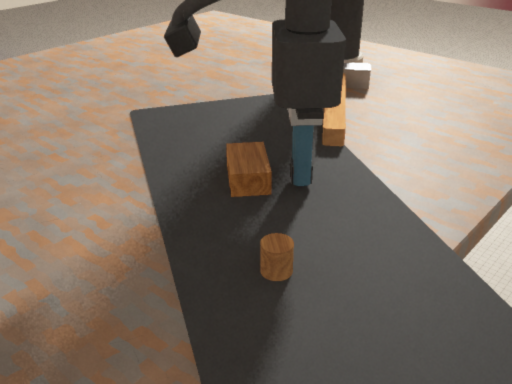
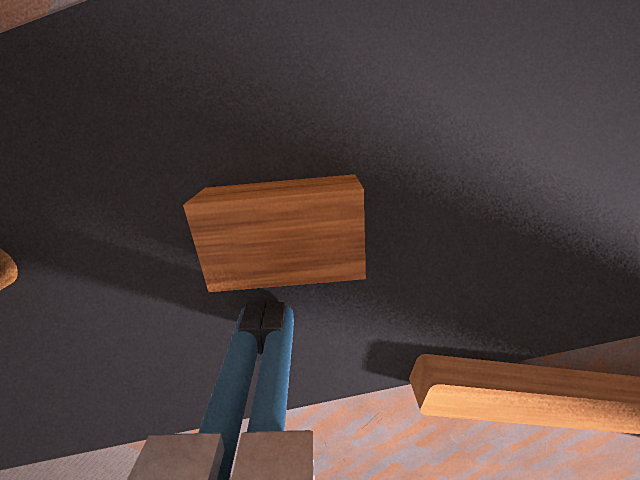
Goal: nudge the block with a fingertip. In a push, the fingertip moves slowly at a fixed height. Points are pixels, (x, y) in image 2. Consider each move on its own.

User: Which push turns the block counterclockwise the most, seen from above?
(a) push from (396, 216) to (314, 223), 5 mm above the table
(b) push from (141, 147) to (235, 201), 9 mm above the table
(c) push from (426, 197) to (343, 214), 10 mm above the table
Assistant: (b)

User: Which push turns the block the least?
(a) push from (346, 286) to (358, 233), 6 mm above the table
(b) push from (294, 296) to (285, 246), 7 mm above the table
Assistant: (b)

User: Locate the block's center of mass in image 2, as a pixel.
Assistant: (283, 232)

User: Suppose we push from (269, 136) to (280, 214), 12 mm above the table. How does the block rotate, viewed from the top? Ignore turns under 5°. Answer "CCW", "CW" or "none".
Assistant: none

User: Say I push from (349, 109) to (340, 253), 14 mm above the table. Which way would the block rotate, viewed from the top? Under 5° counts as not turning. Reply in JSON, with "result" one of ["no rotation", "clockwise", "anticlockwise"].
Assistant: {"result": "clockwise"}

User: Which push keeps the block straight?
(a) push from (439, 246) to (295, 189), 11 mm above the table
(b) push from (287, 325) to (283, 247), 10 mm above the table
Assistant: (b)

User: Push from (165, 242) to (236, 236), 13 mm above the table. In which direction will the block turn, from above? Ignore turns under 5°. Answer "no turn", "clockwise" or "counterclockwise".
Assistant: no turn

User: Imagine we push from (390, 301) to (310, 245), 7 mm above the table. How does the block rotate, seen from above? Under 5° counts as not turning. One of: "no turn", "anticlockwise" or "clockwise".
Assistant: anticlockwise

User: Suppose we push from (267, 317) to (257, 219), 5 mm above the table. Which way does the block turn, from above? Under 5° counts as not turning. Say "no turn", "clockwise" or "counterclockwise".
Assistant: clockwise

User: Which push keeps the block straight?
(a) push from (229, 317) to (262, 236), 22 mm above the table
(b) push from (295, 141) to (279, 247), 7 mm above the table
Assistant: (b)
